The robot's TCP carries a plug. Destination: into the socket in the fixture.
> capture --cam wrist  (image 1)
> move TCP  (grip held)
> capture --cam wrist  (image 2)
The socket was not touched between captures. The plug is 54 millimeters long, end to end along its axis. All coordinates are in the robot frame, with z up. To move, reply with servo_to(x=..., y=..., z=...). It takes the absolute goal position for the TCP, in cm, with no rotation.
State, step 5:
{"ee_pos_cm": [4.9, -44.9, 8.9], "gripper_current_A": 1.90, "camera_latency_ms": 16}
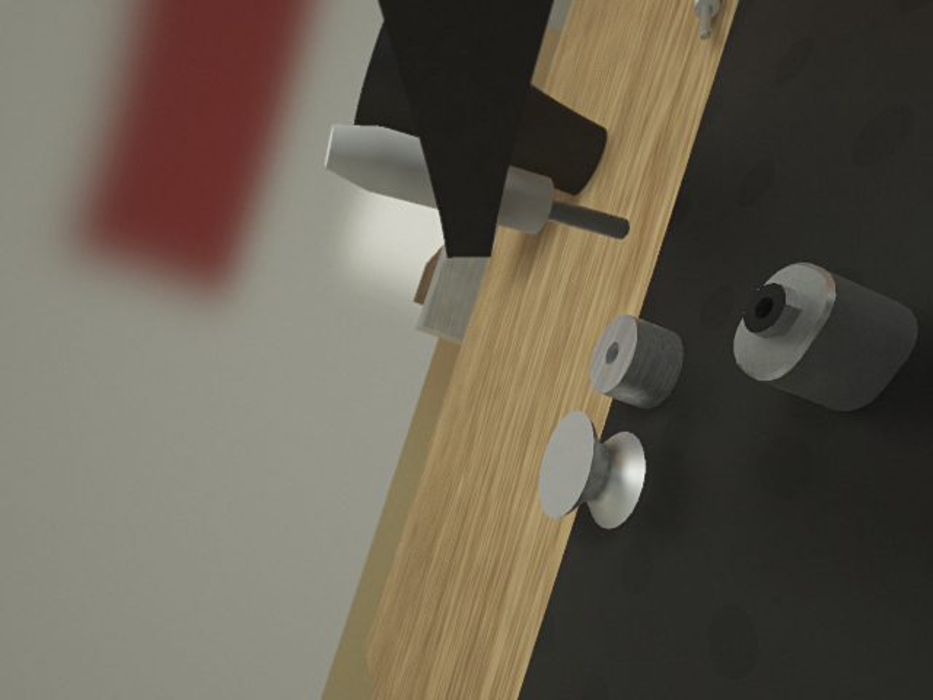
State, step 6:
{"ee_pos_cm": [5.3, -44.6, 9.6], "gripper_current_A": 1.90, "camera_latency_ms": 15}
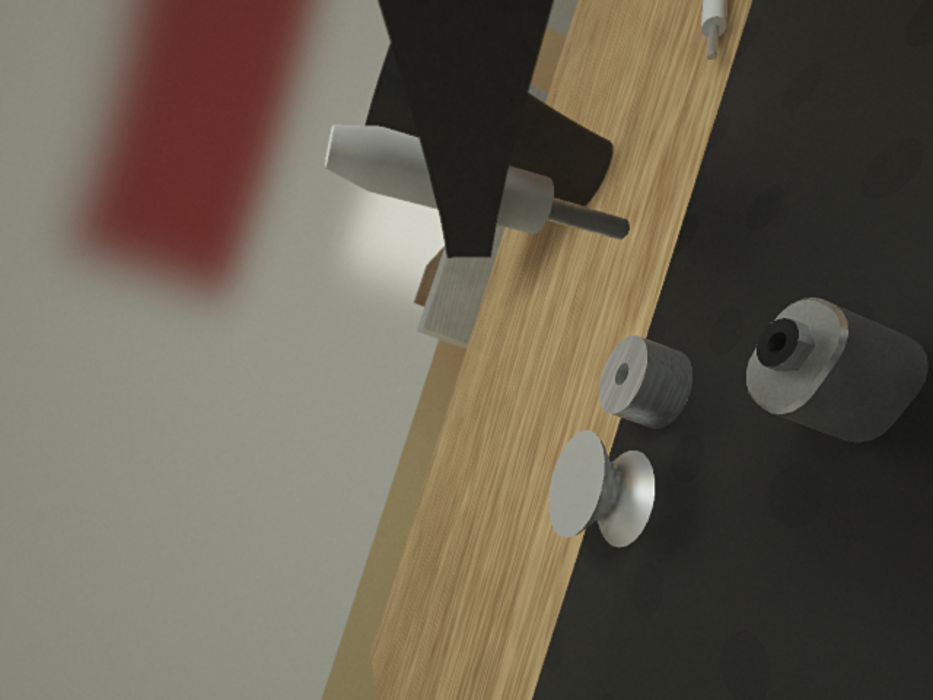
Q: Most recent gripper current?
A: 1.90 A
